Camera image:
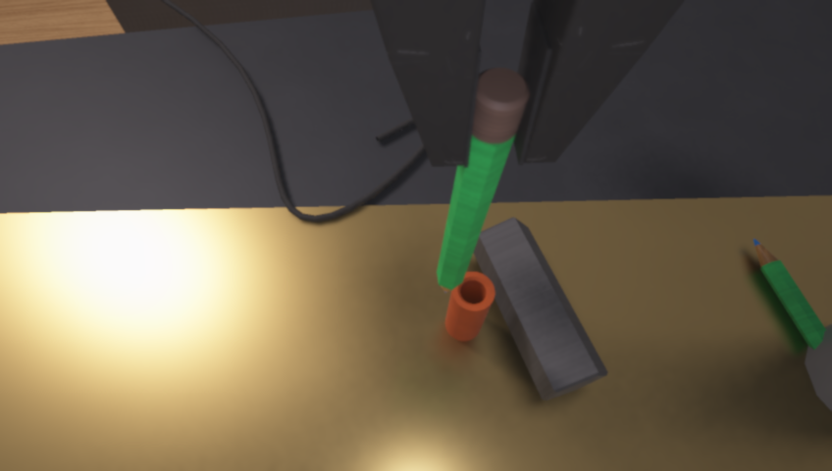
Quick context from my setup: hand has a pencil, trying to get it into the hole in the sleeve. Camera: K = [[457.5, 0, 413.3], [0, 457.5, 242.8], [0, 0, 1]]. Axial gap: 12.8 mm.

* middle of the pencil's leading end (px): (445, 291)
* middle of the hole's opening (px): (473, 290)
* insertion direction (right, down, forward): [-0.01, 0.48, 0.87]
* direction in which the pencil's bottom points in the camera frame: [-0.03, 0.42, 0.91]
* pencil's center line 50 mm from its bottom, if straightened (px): (456, 231)
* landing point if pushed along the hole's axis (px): (443, 302)

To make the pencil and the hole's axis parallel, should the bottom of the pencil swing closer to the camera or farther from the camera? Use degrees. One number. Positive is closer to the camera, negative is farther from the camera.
3.5

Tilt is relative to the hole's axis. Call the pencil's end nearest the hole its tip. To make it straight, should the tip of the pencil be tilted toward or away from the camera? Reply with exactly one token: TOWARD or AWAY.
TOWARD

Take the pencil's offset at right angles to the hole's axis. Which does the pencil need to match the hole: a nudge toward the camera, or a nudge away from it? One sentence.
It needs a nudge away from the camera.

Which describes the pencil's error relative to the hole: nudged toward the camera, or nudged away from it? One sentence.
It's nudged toward the camera.

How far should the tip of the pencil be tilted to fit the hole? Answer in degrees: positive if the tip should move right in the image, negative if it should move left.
+1.9°

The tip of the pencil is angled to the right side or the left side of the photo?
It is angled to the left side.
